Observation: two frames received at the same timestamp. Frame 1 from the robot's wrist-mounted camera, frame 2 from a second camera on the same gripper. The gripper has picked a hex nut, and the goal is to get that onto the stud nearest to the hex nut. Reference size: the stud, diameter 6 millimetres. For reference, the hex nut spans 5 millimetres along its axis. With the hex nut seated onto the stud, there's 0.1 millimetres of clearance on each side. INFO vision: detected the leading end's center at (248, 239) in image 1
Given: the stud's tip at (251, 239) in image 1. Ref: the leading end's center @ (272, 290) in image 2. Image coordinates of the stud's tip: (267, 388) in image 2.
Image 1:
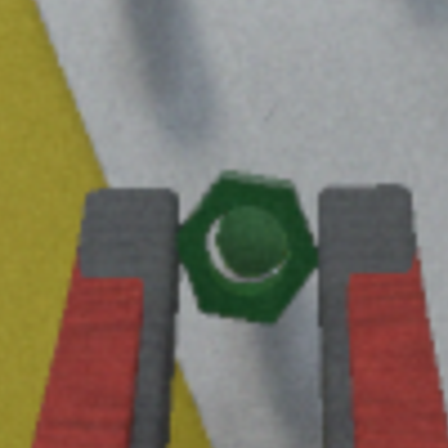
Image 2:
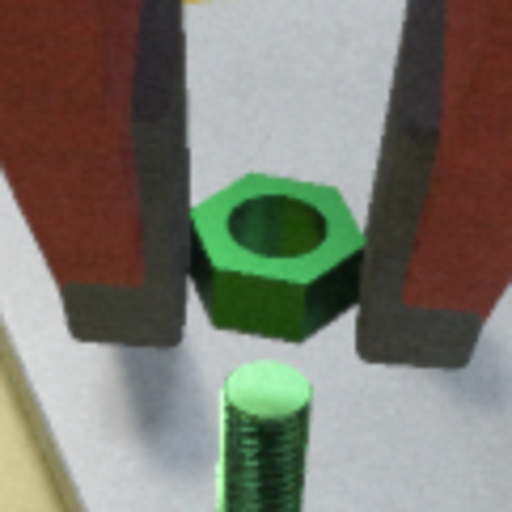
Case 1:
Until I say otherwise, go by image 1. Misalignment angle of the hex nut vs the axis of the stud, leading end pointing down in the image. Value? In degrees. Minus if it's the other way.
-2
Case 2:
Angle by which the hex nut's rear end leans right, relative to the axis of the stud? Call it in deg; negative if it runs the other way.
0
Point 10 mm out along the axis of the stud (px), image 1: (248, 255)
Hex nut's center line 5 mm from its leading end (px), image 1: (247, 250)
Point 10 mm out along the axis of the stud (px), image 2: (275, 265)
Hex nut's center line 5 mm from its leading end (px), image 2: (277, 227)
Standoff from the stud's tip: 7.4 mm
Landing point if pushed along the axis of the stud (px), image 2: (267, 380)
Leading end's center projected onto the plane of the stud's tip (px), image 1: (250, 228)
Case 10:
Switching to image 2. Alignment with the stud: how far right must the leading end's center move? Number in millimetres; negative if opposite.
0.1
